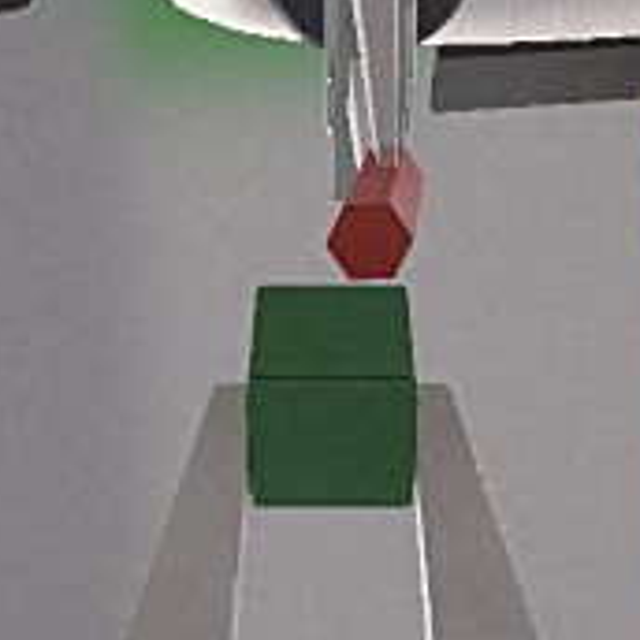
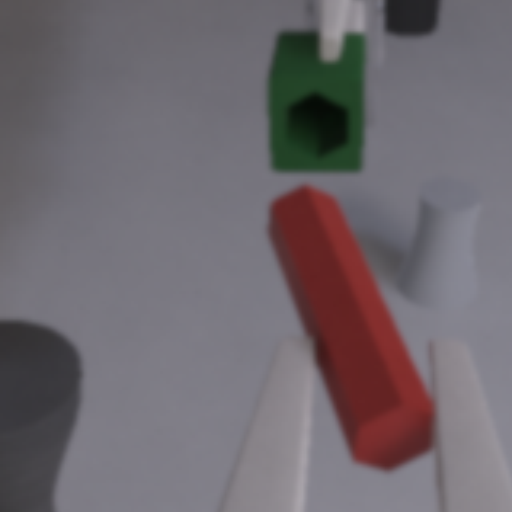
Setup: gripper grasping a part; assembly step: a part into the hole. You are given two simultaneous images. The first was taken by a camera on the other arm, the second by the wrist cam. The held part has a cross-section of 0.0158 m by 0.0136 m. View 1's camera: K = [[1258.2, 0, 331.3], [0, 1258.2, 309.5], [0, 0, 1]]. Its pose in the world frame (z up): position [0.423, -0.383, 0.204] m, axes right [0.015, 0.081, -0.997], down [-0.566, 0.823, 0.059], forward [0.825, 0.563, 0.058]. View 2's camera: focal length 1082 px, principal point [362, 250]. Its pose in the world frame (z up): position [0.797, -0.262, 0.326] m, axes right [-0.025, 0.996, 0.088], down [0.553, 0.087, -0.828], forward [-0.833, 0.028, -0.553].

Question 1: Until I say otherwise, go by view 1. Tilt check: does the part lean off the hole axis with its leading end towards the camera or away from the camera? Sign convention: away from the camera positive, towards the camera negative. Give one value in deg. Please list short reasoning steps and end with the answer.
Leading end at [369, 242]
50 mm back along its center line: [385, 188]
If it were straight, that would be at [363, 117]
The difference has a component of 65.4 px away from the camera
At about 4.28 px/mm, that's 65.4 / 4.28 = 15.3 mm
Its rear end leans asin(15.3 / 50) = 18° that way, so its leading end points towards the camera
So: -18
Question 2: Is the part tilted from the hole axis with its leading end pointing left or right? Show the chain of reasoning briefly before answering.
Leading end at [369, 242]
50 mm back along its center line: [385, 188]
If it were straight, that would be at [363, 117]
The difference has a component of 21.1 px right
At about 4.77 px/mm, that's 21.1 / 4.77 = 4.4 mm
Its rear end leans asin(4.4 / 50) = 5° that way, so its leading end points left
So: Left
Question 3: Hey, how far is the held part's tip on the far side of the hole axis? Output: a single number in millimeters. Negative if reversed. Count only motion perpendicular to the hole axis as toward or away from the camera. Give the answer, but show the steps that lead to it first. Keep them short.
View 1: leading end at [369, 242], hole at [331, 340]
View 2: leading end at [301, 215], hole at [316, 126]
Let g be the gap along the axis, d the offset away from view 1's camera, and s the offset to the right in view 1
s ≈ 6.6 mm
In view 1 it looks 17.2 mm out along the axis: 0.58 g - 0.81 d + 0.02 s = 17.2
In view 2 it looks -0.8 mm across the axis (right is positive): 1.0 d + 0.09 s = -0.8
Solving: g = 27.5 mm, d = -1.4 mm
So: -1.4
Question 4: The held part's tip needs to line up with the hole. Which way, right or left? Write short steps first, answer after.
Leading end at [369, 242], hole at [331, 340]
Gap along the axis ≈ 27.4 mm
Pushed straight in, it lands at [373, 332]
Its miss has a component of 42.2 px right
Scale that way ≈ 6.38 px/mm
Offset = 42.2 / 6.38 = 6.6 mm
So: Left
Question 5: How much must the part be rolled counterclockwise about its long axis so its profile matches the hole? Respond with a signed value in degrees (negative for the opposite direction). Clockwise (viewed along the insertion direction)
6
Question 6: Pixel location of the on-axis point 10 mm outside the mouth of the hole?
[331, 305]
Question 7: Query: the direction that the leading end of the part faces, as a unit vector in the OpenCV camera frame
[-0.10, 0.28, -0.96]
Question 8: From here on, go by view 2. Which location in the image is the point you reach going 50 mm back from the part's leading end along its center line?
[373, 386]
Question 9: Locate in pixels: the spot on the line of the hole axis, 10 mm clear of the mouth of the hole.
[313, 147]
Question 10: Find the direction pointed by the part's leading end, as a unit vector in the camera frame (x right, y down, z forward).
[-0.29, -0.60, 0.75]
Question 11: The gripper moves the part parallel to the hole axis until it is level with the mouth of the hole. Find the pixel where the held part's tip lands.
[309, 152]
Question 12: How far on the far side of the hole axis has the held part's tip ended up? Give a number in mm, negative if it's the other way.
6.7
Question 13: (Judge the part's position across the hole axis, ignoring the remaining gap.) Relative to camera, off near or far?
Far
